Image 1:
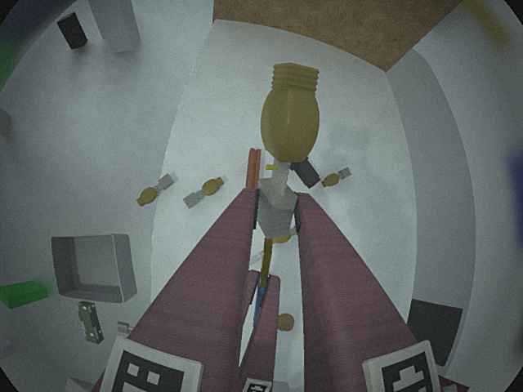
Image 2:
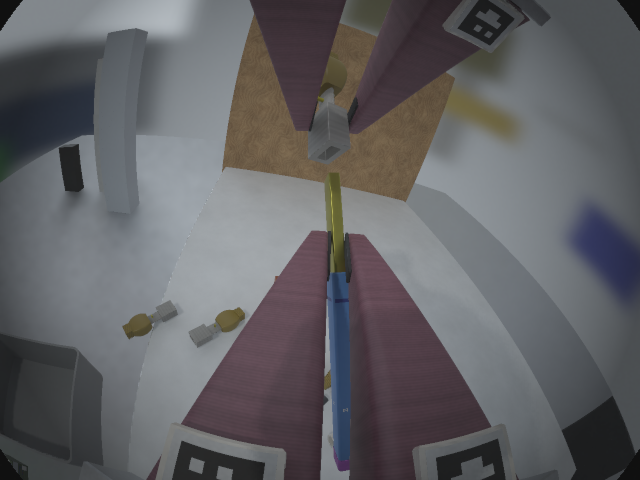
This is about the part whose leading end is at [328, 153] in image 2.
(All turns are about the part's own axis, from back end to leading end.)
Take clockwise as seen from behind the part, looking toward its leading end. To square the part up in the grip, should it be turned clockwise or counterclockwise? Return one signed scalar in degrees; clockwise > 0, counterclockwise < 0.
22
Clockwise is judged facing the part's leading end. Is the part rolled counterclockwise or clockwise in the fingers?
Clockwise
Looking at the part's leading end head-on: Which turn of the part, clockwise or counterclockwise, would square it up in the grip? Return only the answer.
Counterclockwise
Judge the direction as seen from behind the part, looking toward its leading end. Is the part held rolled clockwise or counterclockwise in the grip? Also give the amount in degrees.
22° counterclockwise
